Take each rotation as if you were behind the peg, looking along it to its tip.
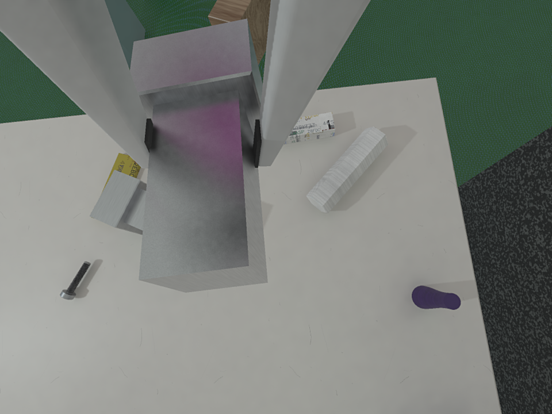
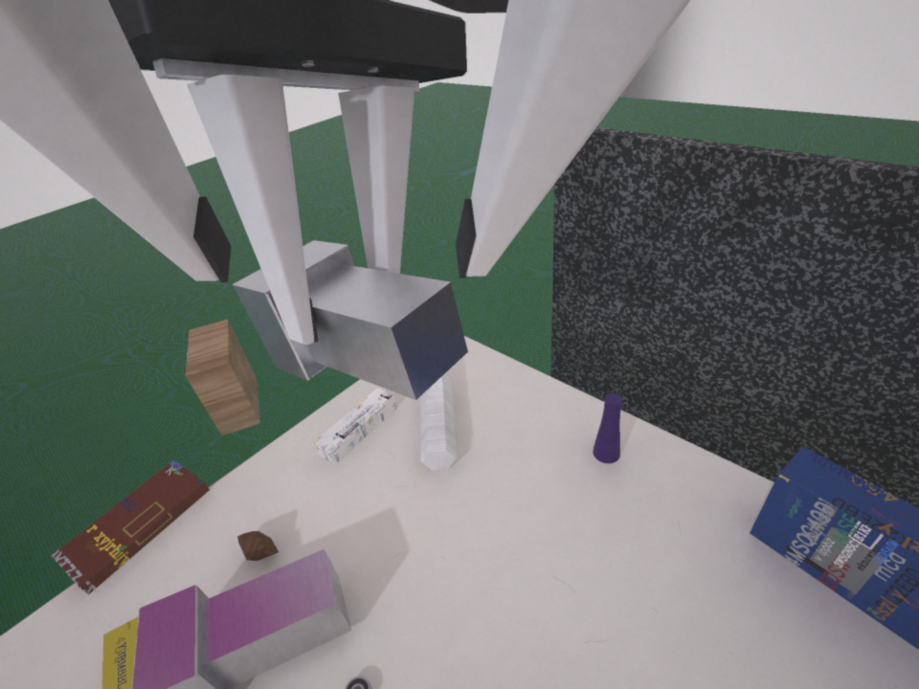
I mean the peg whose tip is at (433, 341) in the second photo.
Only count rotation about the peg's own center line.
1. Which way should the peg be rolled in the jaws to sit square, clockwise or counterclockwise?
Counterclockwise
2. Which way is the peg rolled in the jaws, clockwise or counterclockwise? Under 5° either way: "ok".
Clockwise
